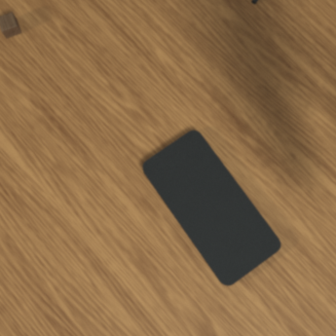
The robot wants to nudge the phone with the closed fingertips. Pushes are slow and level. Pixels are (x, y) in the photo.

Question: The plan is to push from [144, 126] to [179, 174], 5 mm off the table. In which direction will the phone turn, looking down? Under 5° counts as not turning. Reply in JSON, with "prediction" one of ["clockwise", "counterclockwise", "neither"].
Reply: {"prediction": "neither"}
